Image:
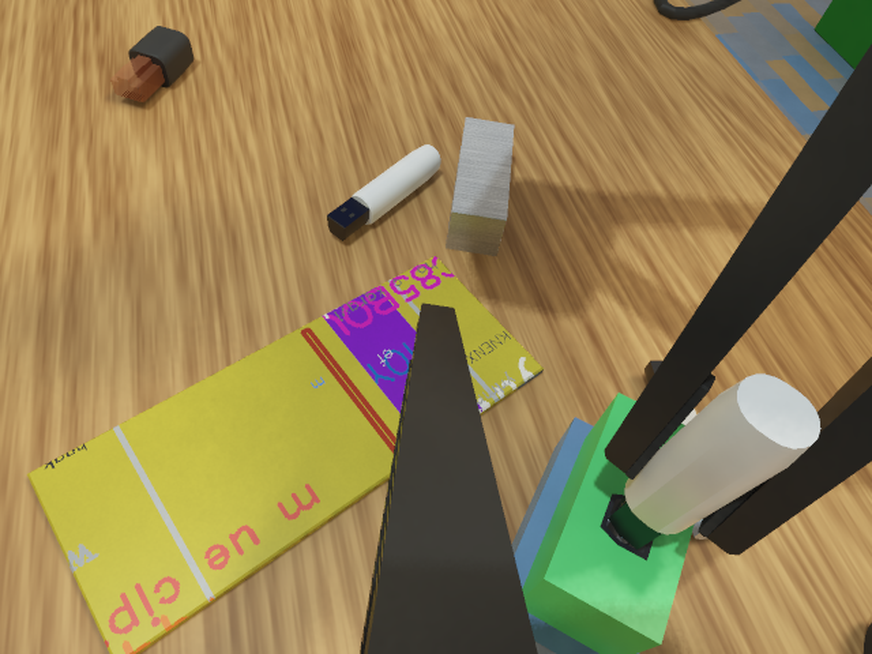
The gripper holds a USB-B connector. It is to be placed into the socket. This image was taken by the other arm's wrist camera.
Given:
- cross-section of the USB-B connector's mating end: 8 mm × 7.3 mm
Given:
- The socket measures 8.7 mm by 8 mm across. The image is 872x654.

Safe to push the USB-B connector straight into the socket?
No. Twist the USB-B connector 14° anticlockwise, as seen from its tail end. Then slide it straight in.
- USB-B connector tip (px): (631, 520)
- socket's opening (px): (630, 522)
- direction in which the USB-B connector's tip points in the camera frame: [-0.11, 0.54, 0.83]
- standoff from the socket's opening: 0 mm
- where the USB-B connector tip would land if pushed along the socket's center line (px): (630, 521)
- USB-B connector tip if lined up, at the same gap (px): (630, 522)
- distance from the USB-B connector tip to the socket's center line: 0 mm
